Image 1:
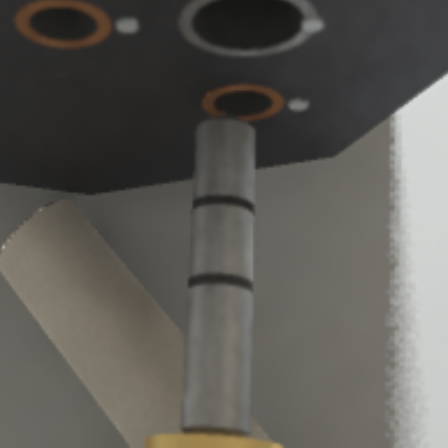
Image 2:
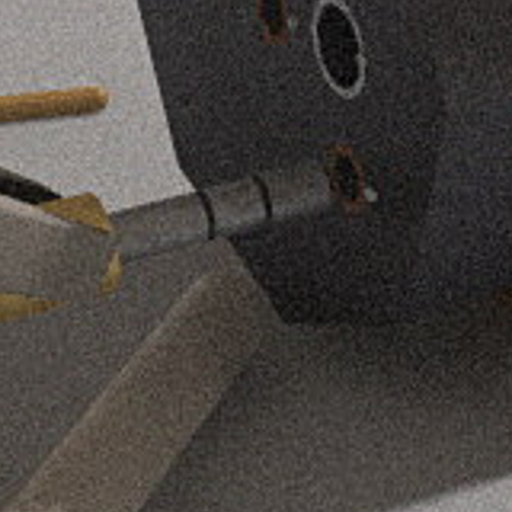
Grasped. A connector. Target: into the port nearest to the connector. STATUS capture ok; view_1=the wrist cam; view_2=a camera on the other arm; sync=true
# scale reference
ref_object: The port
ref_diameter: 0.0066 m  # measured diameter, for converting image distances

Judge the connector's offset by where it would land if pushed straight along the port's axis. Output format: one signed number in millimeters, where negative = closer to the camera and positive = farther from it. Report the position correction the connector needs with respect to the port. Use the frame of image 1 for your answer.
-1

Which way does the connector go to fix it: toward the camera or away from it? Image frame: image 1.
Toward the camera, 1 mm.

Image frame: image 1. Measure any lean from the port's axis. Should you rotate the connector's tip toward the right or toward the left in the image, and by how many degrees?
Toward the left, 3°

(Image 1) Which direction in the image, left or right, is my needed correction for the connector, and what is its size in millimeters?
Right, 2 mm

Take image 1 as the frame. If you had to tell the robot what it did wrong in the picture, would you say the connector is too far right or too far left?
I'd say it's too far left.

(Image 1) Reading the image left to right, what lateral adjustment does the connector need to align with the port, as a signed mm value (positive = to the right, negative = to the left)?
+2 mm
